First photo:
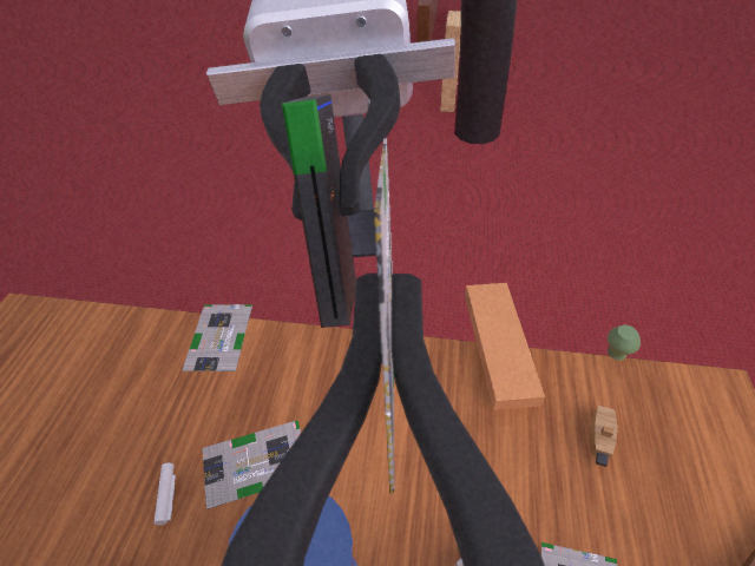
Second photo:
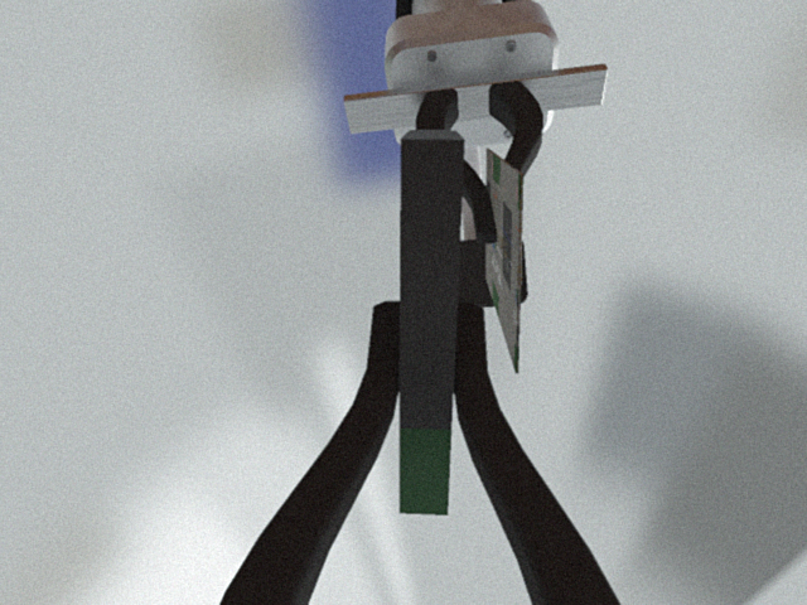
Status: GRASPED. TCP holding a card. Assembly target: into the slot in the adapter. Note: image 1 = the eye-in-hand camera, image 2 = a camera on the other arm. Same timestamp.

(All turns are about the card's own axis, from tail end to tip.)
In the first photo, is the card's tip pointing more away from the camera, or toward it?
Away

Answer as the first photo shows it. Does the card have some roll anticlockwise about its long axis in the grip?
Yes

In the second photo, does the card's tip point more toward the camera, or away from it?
Toward

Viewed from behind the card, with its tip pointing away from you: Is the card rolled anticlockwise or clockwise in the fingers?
Anticlockwise

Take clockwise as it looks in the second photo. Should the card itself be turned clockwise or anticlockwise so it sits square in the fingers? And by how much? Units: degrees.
Anticlockwise, 3 degrees

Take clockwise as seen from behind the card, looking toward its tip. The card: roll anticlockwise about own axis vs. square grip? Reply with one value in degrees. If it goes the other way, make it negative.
3
